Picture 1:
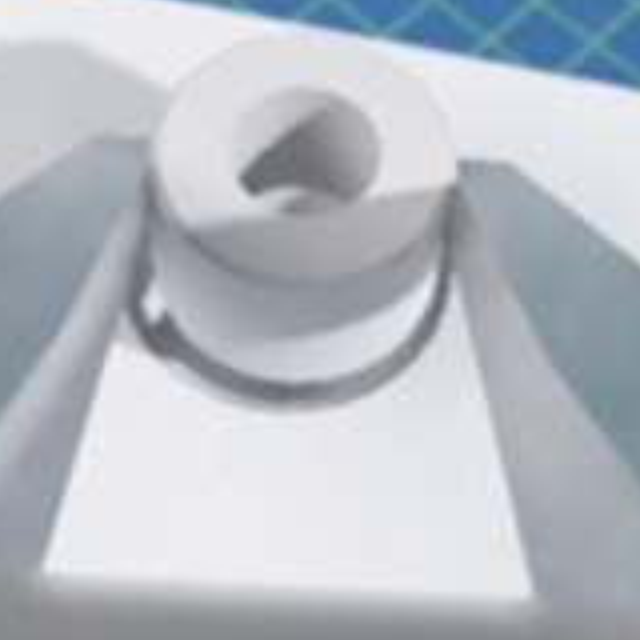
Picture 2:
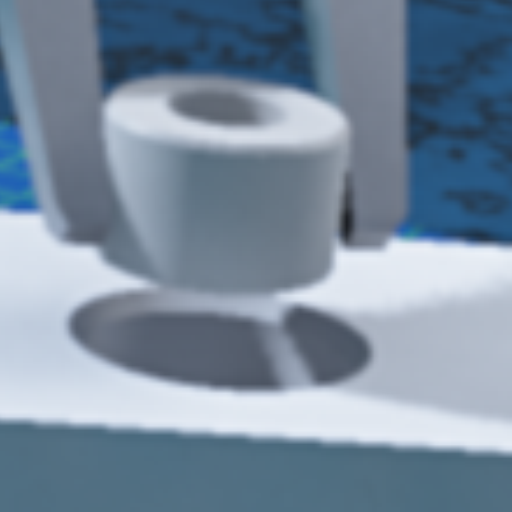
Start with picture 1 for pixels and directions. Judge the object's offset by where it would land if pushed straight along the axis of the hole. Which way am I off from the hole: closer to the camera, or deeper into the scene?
Closer to the camera.

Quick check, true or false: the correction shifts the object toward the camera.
False

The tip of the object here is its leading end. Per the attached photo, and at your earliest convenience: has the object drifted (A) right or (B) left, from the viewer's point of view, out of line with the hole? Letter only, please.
A
